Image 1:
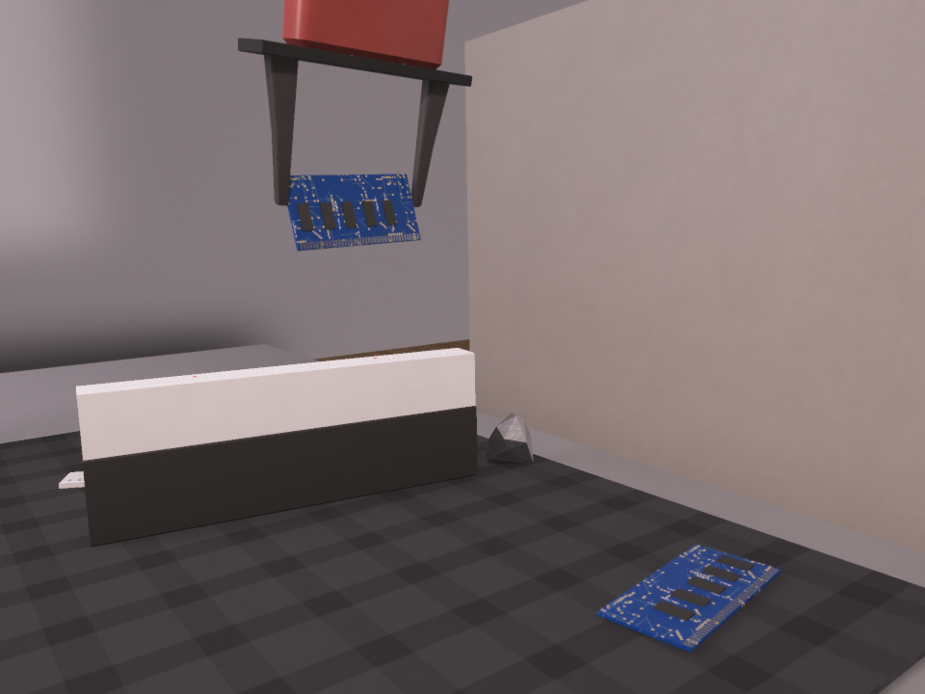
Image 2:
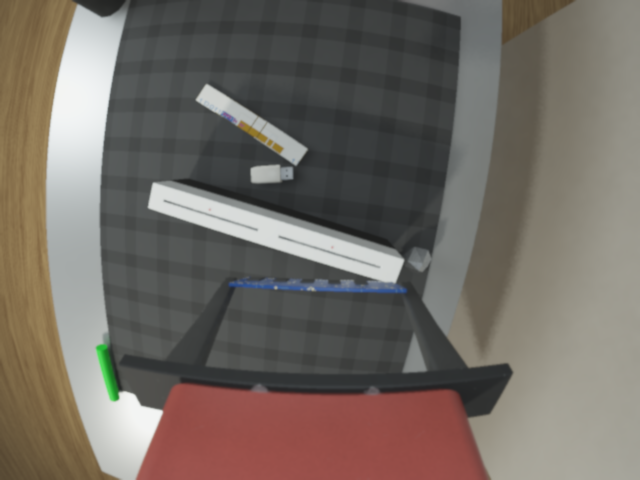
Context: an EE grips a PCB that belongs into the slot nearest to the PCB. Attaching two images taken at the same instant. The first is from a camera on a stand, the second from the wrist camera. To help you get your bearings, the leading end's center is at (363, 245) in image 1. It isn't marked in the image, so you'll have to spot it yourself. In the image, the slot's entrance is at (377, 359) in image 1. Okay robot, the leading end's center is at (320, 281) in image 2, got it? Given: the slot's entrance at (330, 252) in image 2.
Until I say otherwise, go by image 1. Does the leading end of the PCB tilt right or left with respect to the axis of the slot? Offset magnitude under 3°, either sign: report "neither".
Right

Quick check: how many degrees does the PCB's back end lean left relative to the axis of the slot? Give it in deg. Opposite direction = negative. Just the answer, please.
10

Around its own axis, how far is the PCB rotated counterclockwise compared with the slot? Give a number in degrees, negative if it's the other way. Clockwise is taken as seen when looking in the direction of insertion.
16

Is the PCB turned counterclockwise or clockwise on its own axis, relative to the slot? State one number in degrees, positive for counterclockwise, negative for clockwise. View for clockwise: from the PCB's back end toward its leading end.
16

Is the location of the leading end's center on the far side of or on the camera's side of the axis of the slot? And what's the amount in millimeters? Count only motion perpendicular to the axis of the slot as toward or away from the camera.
4.5 mm to the camera's side

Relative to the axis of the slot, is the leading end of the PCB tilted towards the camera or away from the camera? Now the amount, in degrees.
10° towards

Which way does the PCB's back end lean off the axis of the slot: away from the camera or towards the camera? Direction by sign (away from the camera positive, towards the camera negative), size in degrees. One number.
10

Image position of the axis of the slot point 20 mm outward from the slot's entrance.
(376, 325)

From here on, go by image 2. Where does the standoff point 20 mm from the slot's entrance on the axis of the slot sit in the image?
(331, 259)

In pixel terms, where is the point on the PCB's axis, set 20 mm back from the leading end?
(318, 284)

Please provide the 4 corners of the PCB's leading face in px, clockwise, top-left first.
(253, 276), (388, 281), (388, 284), (253, 279)

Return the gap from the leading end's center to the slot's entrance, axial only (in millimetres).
66.0

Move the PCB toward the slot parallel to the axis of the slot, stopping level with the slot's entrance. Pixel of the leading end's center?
(320, 252)

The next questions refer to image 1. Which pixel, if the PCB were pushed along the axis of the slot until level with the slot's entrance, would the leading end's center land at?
(367, 361)
